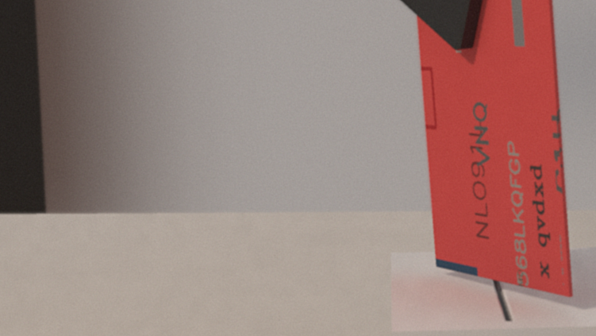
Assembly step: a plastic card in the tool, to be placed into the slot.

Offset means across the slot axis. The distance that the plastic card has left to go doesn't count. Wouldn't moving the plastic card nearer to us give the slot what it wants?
Yes
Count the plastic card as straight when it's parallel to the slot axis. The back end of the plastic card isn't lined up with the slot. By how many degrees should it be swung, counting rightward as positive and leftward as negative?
+2.9°
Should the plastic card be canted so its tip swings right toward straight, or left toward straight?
Left
